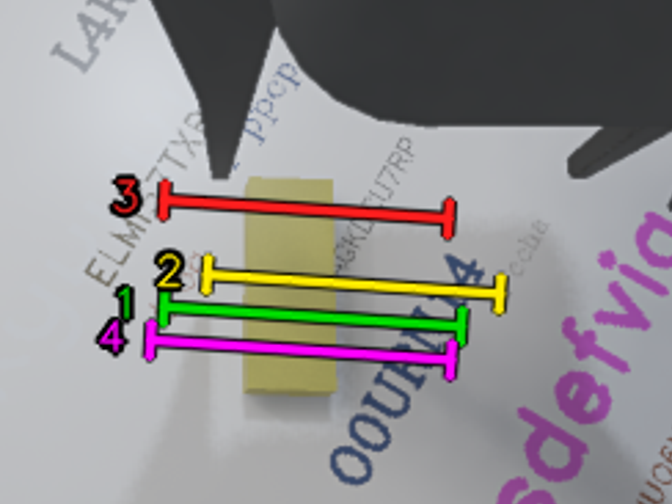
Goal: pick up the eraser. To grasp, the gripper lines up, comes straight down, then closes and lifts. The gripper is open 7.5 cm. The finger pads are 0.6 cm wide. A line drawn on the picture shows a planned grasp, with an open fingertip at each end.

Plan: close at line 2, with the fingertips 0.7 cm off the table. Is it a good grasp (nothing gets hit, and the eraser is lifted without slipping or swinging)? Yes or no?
Yes
